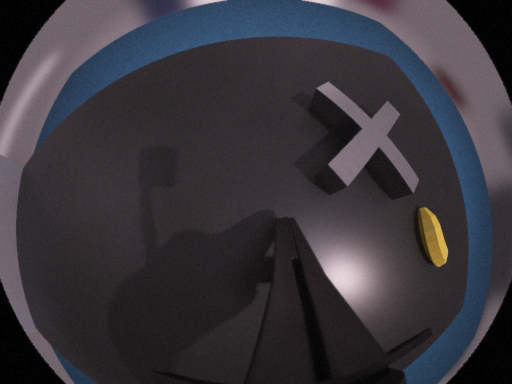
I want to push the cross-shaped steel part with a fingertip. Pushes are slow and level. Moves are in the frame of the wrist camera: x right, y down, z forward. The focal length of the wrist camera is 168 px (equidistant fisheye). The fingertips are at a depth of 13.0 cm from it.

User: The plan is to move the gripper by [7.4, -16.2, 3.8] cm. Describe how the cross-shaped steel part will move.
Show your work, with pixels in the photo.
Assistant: The push goes from [284, 224] to [331, 84].
In the photo, it goes mostly up.
The center of mass is at [366, 140].
The push's line passes left of the center of mass.
Pushing up, left of the center of mass, turns it clockwise.
Answer: It slides, and turns clockwise by about 55° (seen from above).

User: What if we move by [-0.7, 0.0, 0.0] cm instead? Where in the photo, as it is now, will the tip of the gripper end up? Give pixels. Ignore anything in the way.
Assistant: [275, 225]
